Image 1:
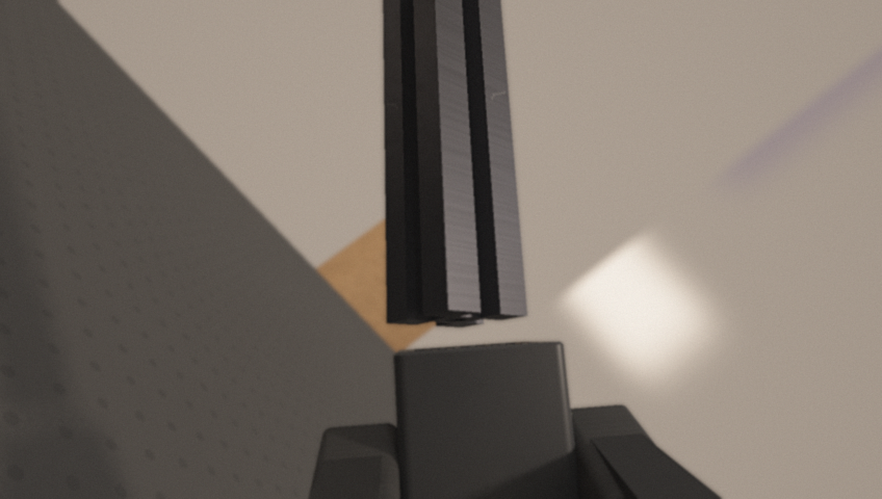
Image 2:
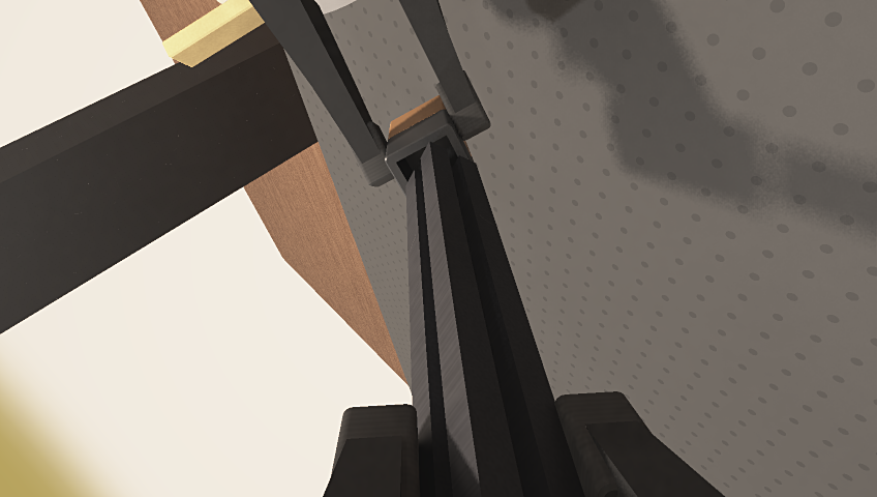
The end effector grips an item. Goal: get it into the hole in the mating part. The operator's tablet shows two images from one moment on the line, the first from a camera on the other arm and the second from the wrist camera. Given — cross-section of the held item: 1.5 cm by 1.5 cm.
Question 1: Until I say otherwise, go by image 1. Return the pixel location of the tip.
[456, 320]
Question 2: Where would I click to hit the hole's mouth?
[470, 345]
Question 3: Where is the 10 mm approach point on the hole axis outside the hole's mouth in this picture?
[465, 278]
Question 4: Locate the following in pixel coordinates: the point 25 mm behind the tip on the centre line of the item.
[448, 165]
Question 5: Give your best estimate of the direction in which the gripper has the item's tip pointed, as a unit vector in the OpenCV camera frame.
[0.04, 0.96, -0.26]
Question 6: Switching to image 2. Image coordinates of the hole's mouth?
[434, 173]
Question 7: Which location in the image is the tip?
[440, 174]
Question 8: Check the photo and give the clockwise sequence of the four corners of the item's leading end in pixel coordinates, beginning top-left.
[429, 141], [476, 163], [451, 205], [405, 185]
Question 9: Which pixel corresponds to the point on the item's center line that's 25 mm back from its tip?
[447, 215]
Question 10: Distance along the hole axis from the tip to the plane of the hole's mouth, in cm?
0.39 cm
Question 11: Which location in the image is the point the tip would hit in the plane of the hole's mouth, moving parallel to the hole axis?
[440, 170]
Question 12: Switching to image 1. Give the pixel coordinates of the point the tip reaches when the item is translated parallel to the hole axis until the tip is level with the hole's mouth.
[457, 346]
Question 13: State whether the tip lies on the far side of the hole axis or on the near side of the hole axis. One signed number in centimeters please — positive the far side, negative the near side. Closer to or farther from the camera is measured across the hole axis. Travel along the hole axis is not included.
-0.02
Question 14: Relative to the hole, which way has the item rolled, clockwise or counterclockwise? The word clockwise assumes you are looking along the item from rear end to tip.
counterclockwise
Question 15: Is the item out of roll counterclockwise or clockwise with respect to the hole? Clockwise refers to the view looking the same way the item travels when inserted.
counterclockwise
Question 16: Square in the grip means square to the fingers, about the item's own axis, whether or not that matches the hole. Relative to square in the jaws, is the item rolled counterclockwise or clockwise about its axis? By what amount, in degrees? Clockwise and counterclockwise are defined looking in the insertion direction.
28° clockwise
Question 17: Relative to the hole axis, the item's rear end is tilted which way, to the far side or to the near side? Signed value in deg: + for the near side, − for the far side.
-6
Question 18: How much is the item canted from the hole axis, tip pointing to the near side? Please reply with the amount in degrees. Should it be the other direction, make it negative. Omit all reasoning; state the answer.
6
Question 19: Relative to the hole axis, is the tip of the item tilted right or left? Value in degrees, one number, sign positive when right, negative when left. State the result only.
-1
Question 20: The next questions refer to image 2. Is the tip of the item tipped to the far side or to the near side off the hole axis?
near side
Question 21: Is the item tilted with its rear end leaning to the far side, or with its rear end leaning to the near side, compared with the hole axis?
far side
